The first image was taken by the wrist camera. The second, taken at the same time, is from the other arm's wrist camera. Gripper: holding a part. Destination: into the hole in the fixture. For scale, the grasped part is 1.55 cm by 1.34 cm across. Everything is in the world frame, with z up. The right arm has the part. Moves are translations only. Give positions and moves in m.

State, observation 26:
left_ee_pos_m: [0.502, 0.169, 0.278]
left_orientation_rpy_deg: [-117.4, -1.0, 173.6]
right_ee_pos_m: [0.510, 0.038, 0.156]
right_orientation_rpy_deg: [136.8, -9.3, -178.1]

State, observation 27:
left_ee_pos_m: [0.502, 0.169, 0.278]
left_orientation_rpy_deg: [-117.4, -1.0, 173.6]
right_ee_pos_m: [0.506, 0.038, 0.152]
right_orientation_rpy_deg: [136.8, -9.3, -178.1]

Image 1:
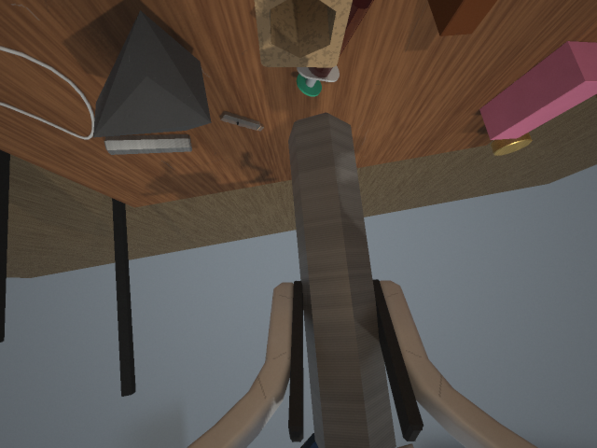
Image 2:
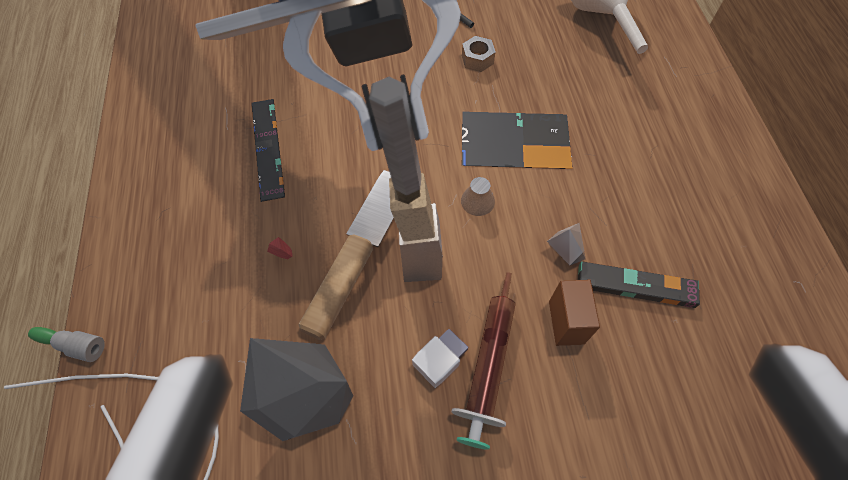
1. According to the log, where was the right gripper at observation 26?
[0.510, 0.038, 0.156]
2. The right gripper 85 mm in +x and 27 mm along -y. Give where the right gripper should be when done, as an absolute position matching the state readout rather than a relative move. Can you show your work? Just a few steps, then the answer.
Now at [0.506, 0.038, 0.152]
Move by [0.085, -0.027, 0.000]
x: 0.506 + 0.085 = 0.591
y: 0.038 - 0.027 = 0.011
z: 0.152 + 0.000 = 0.152
Answer: [0.591, 0.011, 0.152]
